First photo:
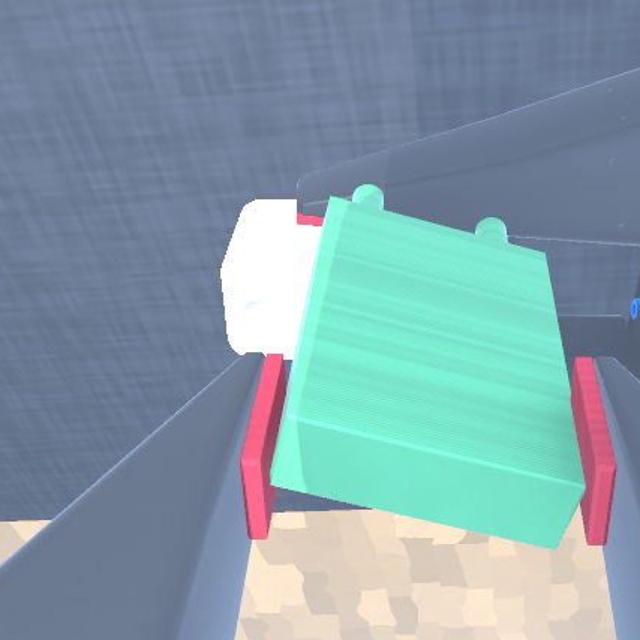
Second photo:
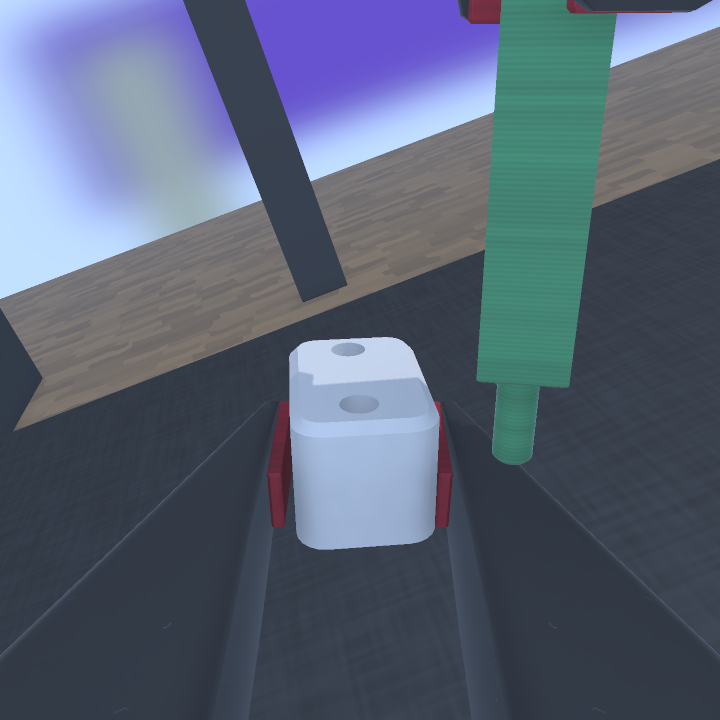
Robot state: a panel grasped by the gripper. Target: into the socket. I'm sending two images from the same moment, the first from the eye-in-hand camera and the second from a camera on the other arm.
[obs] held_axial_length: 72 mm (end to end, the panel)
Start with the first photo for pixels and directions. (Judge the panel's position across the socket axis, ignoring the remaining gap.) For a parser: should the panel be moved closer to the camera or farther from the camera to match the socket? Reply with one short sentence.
It should be moved farther from the camera.
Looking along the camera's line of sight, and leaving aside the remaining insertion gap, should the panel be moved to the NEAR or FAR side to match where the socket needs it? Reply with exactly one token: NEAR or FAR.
FAR
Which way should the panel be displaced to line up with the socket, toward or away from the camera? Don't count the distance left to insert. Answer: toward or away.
away
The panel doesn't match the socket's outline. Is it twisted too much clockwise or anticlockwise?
clockwise
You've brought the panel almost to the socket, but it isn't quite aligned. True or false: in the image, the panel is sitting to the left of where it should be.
False
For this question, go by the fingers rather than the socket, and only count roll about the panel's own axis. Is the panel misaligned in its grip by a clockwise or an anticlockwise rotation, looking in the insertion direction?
Clockwise
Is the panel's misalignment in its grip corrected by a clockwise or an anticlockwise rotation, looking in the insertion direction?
Anticlockwise
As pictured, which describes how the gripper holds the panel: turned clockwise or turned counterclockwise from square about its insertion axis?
It's held turned clockwise from square.
